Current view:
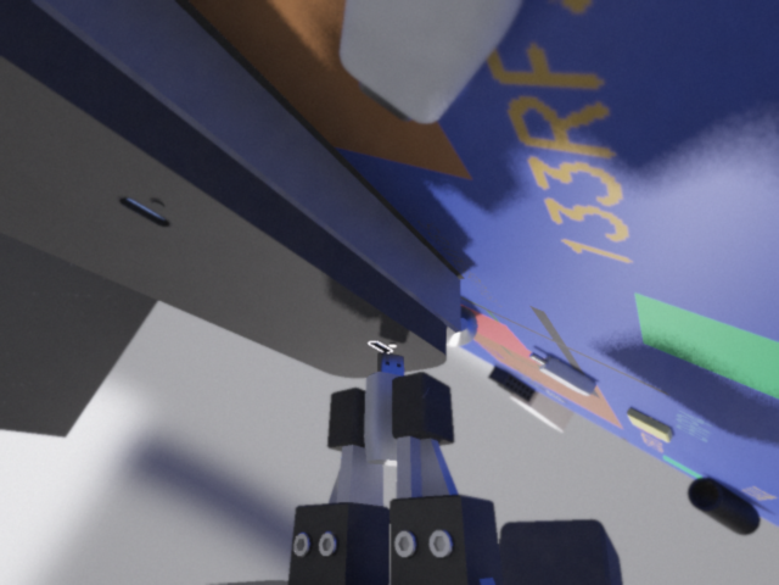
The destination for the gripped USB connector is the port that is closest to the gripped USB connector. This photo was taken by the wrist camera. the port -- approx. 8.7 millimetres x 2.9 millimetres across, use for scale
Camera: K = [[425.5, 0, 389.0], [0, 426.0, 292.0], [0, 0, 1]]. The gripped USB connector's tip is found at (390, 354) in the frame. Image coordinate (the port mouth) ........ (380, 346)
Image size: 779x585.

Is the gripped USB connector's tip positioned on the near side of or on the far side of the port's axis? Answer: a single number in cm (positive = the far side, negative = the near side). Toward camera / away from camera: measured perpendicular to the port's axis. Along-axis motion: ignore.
-0.11
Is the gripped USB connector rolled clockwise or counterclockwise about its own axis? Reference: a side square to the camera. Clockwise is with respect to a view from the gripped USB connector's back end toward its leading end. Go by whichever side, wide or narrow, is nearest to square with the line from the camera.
clockwise
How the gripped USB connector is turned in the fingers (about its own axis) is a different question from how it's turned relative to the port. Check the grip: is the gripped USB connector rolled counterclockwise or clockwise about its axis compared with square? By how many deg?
counterclockwise, 27.1 deg
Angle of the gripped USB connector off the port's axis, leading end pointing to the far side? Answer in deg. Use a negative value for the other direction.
2.8
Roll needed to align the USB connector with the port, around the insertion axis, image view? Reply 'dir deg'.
cw 27.1
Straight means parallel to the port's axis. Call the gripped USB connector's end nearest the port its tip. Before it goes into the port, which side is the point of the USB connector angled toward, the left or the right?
It's angled toward the left.
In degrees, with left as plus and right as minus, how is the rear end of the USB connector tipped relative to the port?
-3.7°
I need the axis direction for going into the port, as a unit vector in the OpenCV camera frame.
[0.07, -0.88, 0.48]
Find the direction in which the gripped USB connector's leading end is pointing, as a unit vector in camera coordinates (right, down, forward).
[0.00, -0.86, 0.52]
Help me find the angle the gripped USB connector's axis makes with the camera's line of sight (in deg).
67.2 deg
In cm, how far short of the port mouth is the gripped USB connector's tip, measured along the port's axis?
0.25 cm
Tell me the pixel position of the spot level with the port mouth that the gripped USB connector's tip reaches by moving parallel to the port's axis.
(391, 346)
